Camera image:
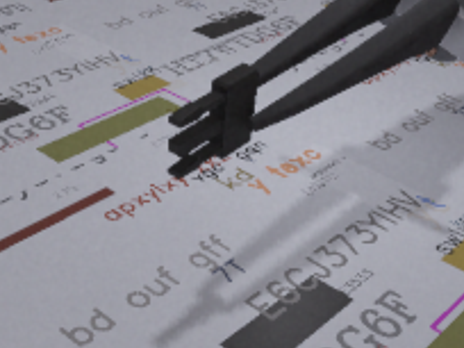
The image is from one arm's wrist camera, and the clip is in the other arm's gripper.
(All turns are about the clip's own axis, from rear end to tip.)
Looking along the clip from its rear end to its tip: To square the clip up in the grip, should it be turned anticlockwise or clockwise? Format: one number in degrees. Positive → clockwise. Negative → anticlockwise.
-15

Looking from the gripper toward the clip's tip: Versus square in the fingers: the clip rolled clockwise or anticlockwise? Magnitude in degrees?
Clockwise, 15°

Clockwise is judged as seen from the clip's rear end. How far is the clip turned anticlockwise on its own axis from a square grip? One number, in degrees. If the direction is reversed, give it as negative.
-15

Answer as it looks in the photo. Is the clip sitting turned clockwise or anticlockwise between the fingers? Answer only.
Anticlockwise
